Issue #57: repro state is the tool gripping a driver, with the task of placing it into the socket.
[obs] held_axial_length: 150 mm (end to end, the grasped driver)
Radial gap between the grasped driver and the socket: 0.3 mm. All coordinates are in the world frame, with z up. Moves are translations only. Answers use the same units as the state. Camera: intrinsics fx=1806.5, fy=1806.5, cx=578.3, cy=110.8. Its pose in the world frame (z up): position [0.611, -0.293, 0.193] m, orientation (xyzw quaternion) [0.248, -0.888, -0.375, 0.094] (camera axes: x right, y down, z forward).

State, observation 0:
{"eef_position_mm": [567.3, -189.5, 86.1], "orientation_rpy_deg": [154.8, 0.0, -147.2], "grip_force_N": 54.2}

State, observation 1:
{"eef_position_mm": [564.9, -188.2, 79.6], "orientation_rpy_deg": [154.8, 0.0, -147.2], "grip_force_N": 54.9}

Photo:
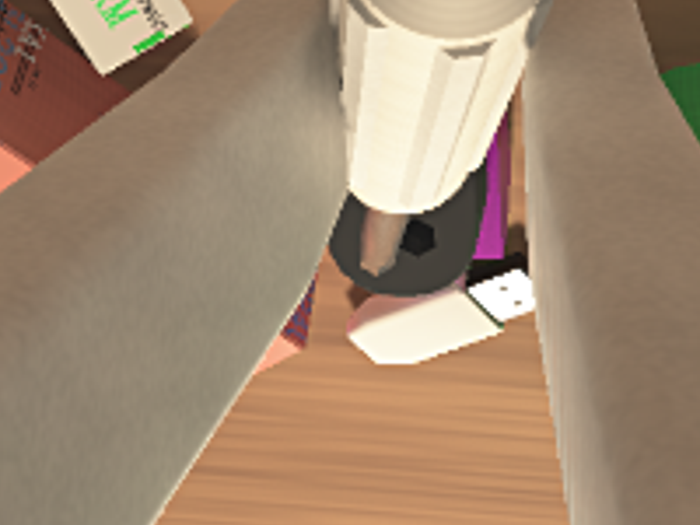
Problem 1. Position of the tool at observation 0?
[567.3, -189.5, 86.1]
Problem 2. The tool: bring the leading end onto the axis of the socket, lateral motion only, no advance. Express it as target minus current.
[-4.3, -2.8, 0.0]
